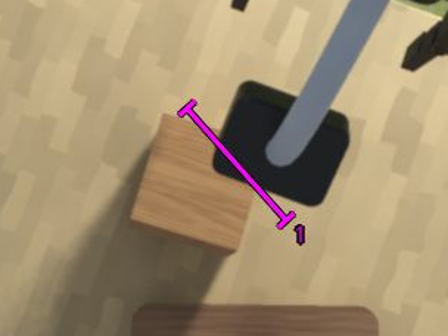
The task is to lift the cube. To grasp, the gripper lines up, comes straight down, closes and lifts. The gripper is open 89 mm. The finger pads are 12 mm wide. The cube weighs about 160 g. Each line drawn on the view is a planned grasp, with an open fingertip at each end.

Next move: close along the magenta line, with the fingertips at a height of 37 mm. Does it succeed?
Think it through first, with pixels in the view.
Open fingertips: [187, 108] and [286, 220]
Way in: clear.
The fingers overlap it by 27 mm from their tips.
They meet a corner or a slope.
That's too steep for friction to hold.
Answer: No
